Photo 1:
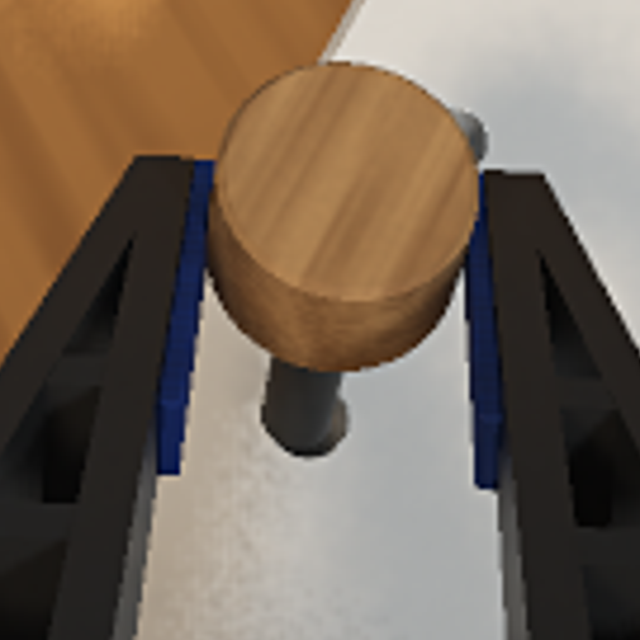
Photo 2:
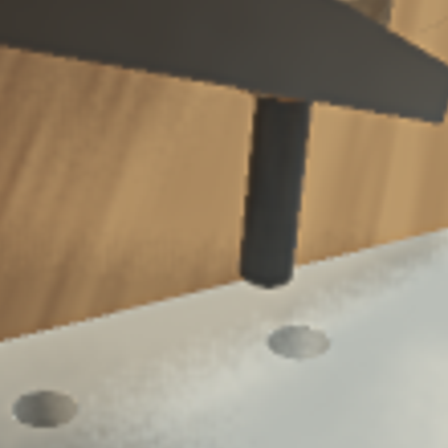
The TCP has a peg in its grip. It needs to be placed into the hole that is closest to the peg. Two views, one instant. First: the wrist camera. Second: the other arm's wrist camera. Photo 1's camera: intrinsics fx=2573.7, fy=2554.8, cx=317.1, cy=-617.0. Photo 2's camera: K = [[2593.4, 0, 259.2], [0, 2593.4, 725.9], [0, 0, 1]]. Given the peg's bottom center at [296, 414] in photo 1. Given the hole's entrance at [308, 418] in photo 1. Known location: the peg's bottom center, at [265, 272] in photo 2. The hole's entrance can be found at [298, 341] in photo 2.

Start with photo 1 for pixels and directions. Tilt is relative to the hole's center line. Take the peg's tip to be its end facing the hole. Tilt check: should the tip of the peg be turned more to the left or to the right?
right

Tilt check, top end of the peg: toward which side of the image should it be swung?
Left

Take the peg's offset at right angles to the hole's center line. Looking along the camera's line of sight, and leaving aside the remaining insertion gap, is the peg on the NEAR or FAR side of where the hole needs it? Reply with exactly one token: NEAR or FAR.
NEAR

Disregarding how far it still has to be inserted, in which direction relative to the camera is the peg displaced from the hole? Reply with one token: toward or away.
toward

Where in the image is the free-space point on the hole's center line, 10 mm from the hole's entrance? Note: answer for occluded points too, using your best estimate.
[309, 350]

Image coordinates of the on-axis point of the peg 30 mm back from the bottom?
[347, 182]

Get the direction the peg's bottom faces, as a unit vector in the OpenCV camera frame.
[-0.11, 0.73, 0.67]

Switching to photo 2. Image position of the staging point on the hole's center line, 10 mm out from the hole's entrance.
[301, 245]

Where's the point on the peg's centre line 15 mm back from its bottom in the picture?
[281, 123]

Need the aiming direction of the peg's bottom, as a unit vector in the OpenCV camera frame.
[-0.09, 0.70, 0.71]

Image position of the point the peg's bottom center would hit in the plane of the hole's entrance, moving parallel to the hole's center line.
[264, 357]

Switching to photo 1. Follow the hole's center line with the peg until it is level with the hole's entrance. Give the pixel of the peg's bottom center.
[295, 474]
